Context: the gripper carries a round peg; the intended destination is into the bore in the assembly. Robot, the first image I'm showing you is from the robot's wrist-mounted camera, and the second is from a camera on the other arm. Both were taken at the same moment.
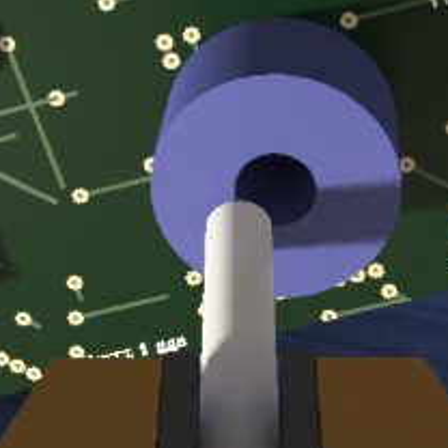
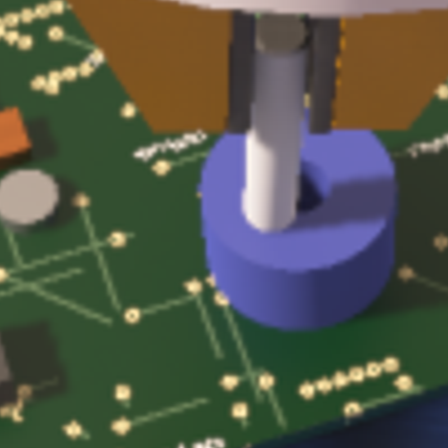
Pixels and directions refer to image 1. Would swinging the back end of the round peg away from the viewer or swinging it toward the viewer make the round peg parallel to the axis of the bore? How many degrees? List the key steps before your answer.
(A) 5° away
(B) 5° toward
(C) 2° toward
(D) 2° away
If it were straight, the round peg would be seen about 29° from end-on
It's seen about 34° from end-on
Its back end leans 34 - 29 = 5° away from the viewer, so its leading end points toward the viewer
So: B

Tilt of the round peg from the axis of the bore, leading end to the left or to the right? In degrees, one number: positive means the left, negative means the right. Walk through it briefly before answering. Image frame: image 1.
Leading end at (239, 225)
20 mm back along its center line: (239, 390)
If it were straight, that would be at (220, 370)
The difference has a component of 20.0 px to the right
At about 14.73 px/mm, that's 20.0 / 14.73 = 1.4 mm
Its back end leans asin(1.4 / 20) = 4° that way, so its leading end points to the left
So: 4

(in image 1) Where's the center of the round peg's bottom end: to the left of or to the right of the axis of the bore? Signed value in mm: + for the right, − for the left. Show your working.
Leading end at (239, 225), bore at (275, 190)
Gap along the axis ≈ 0.4 mm
Pushed straight in, it lands at (239, 223)
Its miss has a component of 32.5 px to the left
Scale that way ≈ 12.47 px/mm
Offset = 32.5 / 12.47 = 2.6 mm
So: -2.6

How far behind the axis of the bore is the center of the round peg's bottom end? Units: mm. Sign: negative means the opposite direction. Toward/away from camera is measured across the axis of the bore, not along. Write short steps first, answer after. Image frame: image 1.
Image 1: leading end at (239, 225), bore at (275, 190)
Image 2: leading end at (270, 210), bore at (297, 186)
Let g be the gap along the axis, d the offset away from image 1's camera, and s the offset to the right in image 1
s ≈ -2.6 mm
In image 1 it looks 3.0 mm out along the axis: 0.47 g + 0.88 d + 0.02 s = 3.0
In image 2 it looks -2.4 mm out along the axis: 0.54 g - 0.84 d - 0.08 s = -2.4
Solving: g = 0.3 mm, d = 3.3 mm
So: 3.3

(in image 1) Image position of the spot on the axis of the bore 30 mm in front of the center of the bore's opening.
(256, 422)

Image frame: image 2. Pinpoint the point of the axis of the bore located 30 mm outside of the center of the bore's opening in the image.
(289, 10)

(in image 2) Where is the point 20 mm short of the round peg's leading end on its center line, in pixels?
(276, 113)

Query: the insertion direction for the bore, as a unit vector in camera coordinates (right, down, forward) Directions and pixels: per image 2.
[0.08, 0.56, 0.83]

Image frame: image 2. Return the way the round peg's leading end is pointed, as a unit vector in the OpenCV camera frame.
[0.02, 0.49, 0.87]

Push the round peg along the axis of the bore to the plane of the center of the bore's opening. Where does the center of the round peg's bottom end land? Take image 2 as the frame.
(270, 212)
